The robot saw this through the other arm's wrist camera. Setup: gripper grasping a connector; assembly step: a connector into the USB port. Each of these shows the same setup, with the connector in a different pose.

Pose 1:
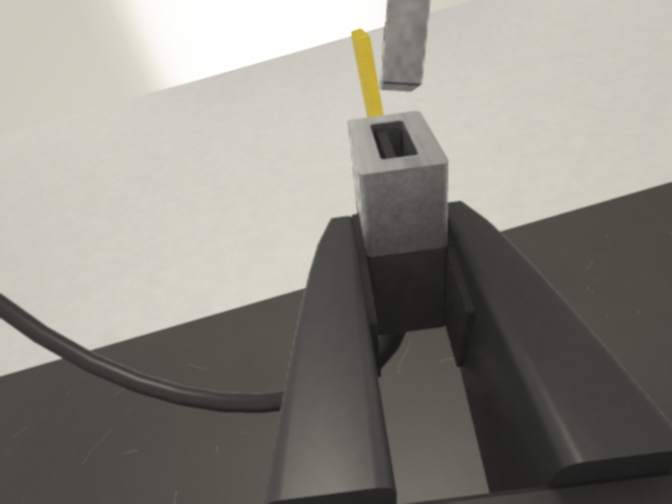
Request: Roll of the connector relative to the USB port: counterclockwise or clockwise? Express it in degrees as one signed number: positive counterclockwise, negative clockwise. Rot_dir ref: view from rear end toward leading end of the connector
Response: -7
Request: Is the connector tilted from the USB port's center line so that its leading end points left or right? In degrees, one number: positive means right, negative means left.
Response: -8
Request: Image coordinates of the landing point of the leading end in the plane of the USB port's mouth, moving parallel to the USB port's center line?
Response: (401,154)
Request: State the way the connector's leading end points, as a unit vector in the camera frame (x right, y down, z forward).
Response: [-0.06, 0.96, 0.27]

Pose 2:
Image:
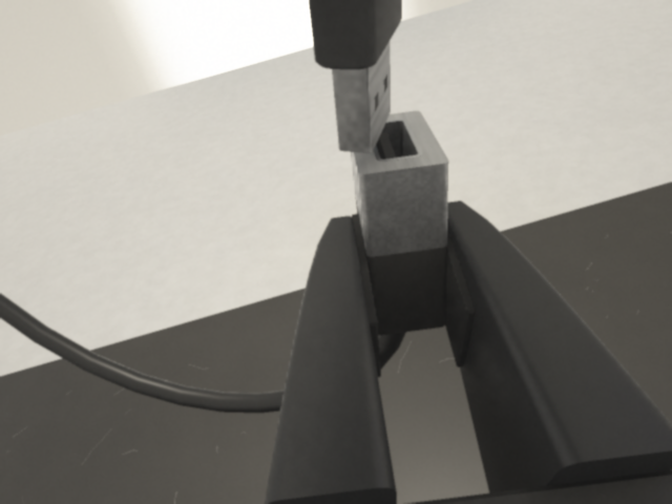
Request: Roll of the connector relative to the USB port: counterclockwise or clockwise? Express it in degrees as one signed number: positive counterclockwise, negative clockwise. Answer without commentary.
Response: -21
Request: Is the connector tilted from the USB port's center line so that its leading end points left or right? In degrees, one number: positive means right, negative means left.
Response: -2
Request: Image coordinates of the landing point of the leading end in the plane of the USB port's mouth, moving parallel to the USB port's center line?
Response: (367,143)
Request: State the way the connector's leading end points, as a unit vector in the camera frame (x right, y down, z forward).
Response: [0.08, 0.74, 0.67]

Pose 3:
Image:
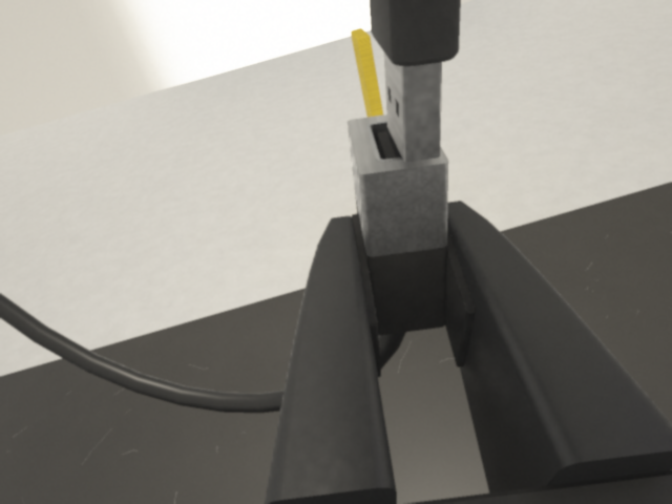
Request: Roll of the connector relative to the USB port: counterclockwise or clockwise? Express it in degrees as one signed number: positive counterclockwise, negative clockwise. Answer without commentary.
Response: 2
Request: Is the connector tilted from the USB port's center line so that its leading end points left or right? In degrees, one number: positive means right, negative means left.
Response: -1
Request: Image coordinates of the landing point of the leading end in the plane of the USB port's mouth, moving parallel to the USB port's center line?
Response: (412,151)
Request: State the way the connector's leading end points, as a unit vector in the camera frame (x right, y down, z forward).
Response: [0.11, 0.81, 0.58]
